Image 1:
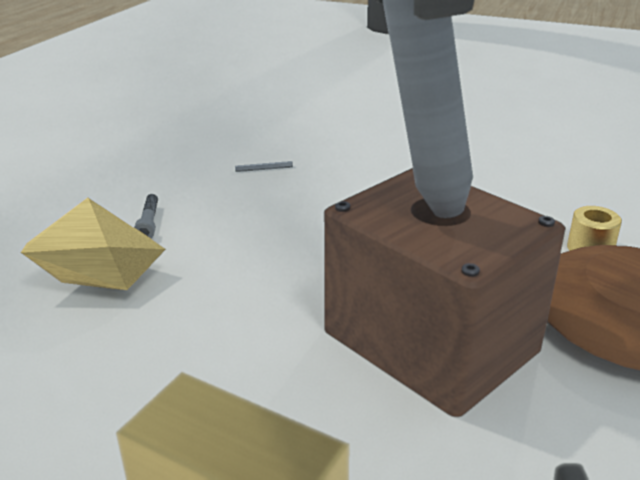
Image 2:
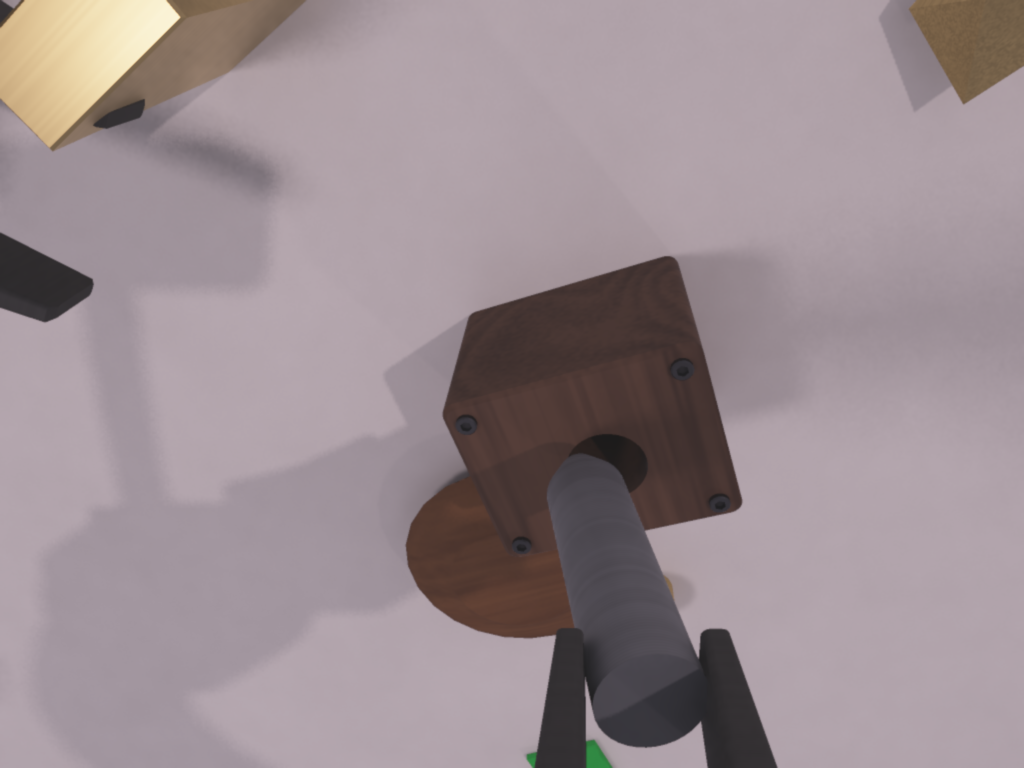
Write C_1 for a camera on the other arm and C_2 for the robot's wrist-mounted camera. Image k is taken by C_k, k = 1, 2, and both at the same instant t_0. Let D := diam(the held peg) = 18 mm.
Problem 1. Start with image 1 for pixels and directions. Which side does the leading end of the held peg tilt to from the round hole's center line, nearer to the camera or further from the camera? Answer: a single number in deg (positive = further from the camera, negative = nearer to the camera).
-1
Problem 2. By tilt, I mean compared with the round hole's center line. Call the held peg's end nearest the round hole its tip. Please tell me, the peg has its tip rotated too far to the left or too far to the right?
Too far to the right.
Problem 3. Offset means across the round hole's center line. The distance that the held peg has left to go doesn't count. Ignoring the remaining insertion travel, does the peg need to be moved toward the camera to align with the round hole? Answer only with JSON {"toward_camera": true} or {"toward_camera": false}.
{"toward_camera": false}
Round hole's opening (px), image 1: (440, 211)
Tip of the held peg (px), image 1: (449, 210)
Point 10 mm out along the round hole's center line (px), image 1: (443, 183)
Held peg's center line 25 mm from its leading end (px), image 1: (437, 138)
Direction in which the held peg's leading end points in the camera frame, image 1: [0.22, 0.86, 0.46]
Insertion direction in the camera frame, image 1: [0.01, 0.85, 0.52]
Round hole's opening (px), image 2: (607, 467)
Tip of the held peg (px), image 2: (579, 471)
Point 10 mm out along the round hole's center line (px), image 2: (608, 493)
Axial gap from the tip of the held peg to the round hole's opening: 0.4 cm
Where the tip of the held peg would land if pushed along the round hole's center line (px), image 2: (579, 461)
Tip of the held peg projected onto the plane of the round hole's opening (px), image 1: (447, 221)
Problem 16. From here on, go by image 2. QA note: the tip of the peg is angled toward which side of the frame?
Left
